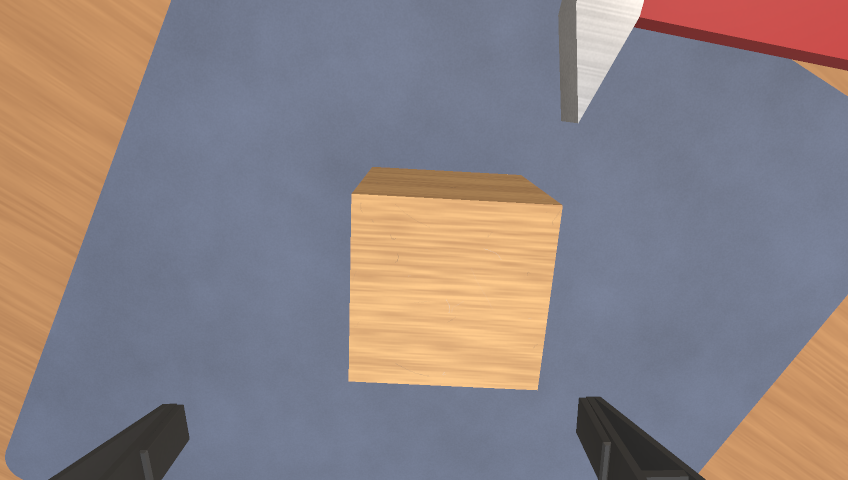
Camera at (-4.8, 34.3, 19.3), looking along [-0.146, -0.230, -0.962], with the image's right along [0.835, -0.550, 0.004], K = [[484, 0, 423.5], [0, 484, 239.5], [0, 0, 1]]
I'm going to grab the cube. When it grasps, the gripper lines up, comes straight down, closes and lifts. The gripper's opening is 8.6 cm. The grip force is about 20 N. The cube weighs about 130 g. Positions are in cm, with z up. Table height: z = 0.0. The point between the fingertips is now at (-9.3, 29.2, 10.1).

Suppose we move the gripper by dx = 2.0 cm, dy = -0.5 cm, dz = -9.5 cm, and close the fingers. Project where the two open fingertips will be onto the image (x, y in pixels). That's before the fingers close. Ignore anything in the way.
(342, 257) and (553, 254)

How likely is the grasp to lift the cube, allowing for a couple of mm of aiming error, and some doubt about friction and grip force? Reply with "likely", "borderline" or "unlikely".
likely
